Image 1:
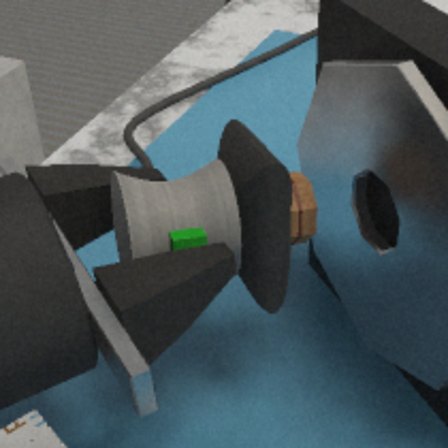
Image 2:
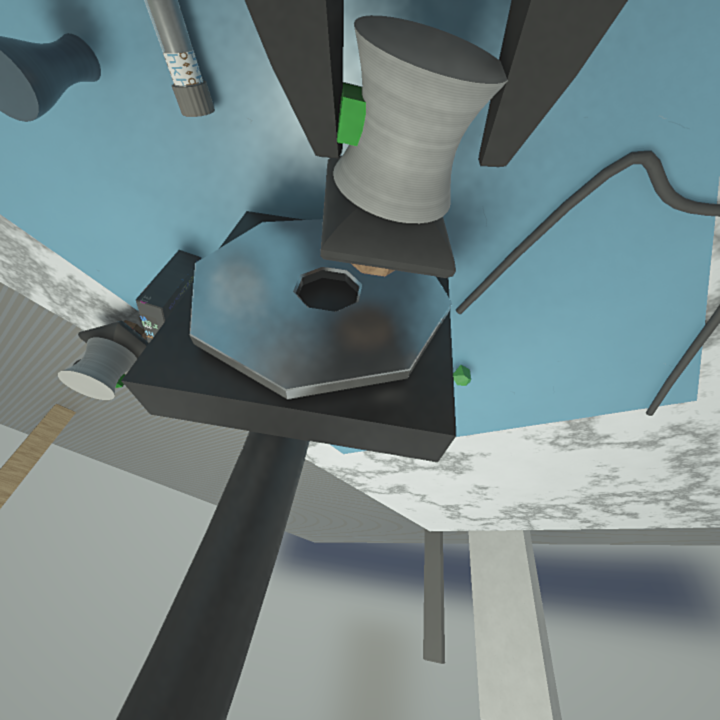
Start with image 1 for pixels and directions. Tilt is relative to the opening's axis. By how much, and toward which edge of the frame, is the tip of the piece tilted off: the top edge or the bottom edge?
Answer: 8° toward the bottom edge

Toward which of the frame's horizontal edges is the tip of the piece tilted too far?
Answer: Toward the bottom edge

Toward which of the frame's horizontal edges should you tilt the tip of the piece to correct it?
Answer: Toward the top edge

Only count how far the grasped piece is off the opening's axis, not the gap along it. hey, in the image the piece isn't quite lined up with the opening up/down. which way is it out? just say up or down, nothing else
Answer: up

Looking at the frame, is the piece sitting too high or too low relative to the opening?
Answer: Too high

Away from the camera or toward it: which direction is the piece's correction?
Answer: Toward the camera.

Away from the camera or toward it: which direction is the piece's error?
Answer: Away from the camera.

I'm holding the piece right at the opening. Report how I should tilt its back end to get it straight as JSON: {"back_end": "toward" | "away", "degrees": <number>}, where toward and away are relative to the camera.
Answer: {"back_end": "toward", "degrees": 3}

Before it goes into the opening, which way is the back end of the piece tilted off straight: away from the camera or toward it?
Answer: The back end is tilted 3° away from the camera.

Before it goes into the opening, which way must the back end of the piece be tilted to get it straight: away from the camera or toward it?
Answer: The back end must be tilted 3° toward the camera.
